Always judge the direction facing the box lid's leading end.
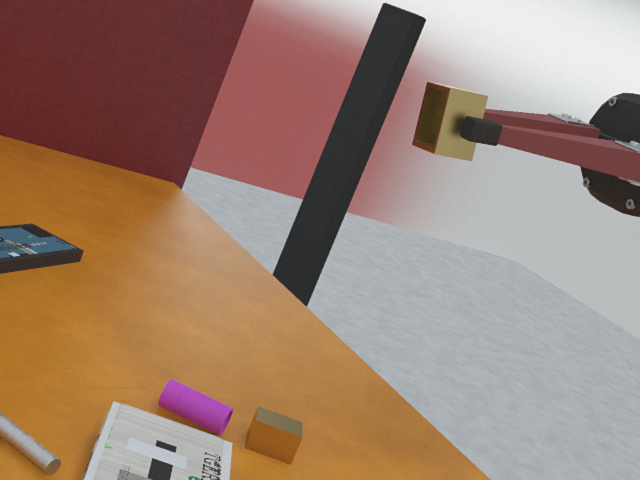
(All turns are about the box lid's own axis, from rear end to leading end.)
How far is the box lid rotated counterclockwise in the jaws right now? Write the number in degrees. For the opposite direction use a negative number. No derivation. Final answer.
4.7
